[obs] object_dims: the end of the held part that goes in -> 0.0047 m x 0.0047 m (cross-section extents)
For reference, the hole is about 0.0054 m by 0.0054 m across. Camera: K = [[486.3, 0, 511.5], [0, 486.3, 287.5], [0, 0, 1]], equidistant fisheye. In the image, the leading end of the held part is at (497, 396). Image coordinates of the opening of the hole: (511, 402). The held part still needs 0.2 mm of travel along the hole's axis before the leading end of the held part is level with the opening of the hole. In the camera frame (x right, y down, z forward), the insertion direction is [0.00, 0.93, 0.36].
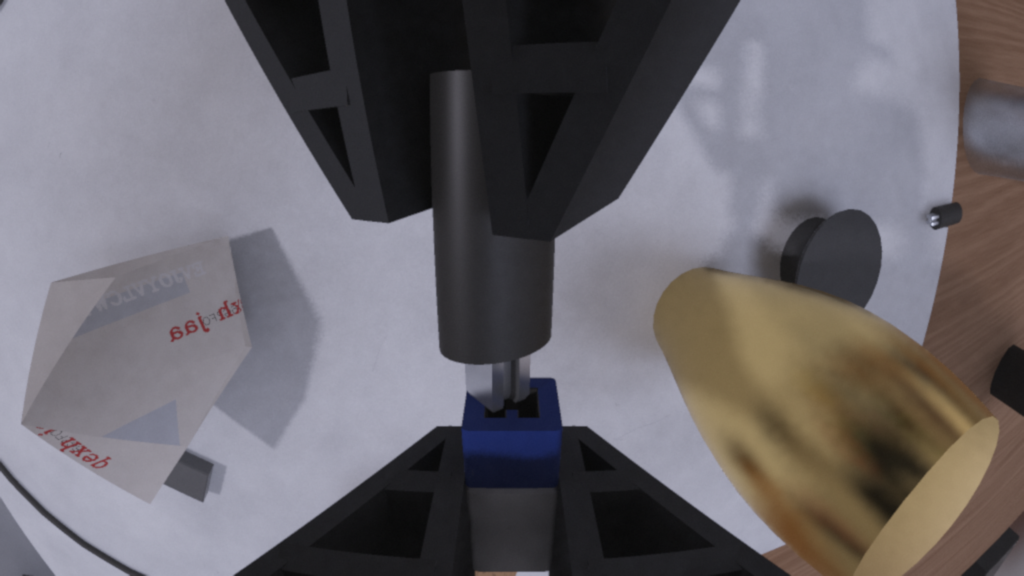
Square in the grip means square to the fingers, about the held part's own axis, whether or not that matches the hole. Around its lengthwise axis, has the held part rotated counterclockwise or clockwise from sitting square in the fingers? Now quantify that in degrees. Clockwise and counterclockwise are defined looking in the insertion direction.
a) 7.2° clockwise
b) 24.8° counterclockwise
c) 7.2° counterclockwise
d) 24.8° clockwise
d
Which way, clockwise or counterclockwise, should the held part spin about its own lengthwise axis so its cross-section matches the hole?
Clockwise
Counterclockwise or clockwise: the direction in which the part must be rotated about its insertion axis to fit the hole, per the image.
clockwise
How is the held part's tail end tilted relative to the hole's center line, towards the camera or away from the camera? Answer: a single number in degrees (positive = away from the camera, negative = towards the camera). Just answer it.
0.7
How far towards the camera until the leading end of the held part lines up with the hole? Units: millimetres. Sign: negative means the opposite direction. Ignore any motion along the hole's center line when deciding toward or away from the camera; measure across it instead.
0.7
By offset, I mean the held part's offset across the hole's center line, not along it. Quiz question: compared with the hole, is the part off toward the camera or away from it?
Away from it
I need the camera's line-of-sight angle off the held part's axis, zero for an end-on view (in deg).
56.6
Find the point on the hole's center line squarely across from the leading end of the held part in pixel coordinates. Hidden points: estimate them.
(511, 400)
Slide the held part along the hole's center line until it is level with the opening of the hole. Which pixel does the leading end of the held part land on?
(497, 398)
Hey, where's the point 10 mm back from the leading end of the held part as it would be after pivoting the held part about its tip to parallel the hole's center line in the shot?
(496, 309)
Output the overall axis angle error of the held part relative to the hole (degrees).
0.8
